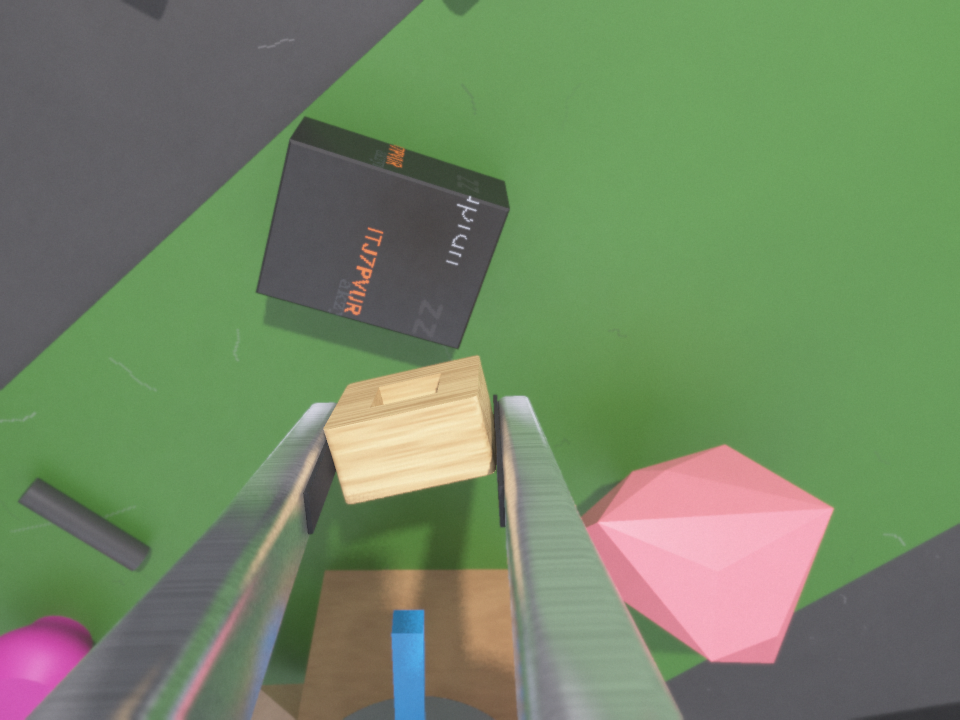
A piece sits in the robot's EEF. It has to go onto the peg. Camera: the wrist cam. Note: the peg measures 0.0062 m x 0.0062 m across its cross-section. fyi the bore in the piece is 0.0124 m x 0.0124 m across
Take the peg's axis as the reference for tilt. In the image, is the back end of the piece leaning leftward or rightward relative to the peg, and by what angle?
Leftward, 13°

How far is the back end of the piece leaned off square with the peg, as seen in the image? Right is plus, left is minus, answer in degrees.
-13°

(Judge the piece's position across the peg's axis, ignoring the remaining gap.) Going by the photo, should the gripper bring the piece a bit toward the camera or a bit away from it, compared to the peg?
A bit toward the camera, 9 mm.

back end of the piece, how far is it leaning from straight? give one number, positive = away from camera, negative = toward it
+15°

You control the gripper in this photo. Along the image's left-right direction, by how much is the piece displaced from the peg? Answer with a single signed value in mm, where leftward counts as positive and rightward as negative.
-4 mm

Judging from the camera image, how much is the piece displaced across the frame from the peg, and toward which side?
4 mm toward the right

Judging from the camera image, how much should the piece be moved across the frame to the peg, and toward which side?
4 mm toward the left
